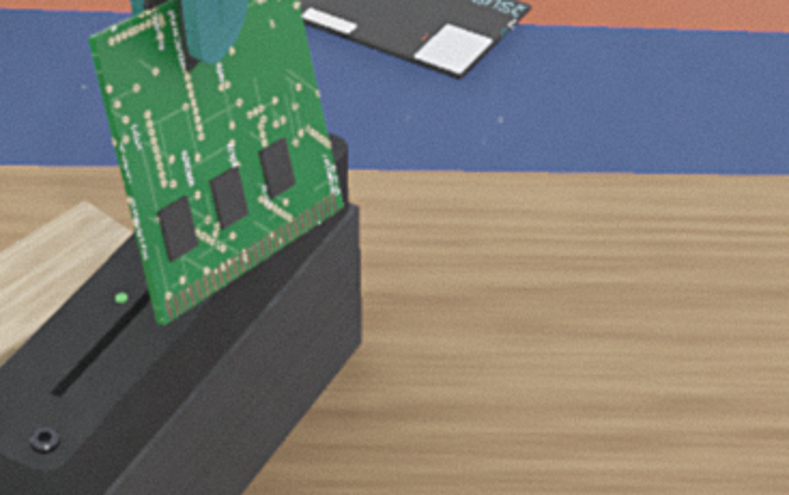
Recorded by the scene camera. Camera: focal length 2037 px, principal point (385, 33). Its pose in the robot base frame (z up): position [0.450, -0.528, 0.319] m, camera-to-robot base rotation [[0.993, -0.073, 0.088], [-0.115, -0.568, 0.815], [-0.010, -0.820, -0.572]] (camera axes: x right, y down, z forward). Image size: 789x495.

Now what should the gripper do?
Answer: Swing the gripped module's top 8 degrees to the right and 21 degrees nearer to the camera, pivoting on its bottom. Twist it 5 degrees anticlockwise, as seen from its top. Shift the gripped module 21.9 mm to the left and 8.6 mm further from the camera. Then push it straight in.

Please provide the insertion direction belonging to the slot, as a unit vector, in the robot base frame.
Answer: [0.00, 0.00, -1.00]

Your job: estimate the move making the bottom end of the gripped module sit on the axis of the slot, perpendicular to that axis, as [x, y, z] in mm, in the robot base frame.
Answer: [-22.0, 8.3, 0.0]

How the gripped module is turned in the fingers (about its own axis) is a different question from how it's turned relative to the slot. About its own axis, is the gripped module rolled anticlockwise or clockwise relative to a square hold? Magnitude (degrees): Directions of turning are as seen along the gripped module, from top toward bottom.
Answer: 9 degrees clockwise

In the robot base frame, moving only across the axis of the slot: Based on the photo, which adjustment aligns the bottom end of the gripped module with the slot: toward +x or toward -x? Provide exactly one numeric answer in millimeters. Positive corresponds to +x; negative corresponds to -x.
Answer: -22.0
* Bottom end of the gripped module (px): (255, 263)
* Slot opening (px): (139, 305)
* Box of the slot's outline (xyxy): [49, 222, 220, 397]
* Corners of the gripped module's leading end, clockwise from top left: (160, 323), (335, 208), (341, 208), (167, 324)
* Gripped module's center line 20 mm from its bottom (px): (231, 160)
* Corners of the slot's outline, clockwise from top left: (210, 222), (220, 226), (60, 397), (49, 393)
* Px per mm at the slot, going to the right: 5.4
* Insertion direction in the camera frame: [0.01, 0.82, 0.57]
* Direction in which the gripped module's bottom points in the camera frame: [0.19, 0.95, 0.26]
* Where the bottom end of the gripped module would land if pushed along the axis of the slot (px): (259, 325)
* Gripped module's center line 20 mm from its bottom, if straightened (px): (250, 177)
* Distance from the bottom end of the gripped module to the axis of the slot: 23.5 mm
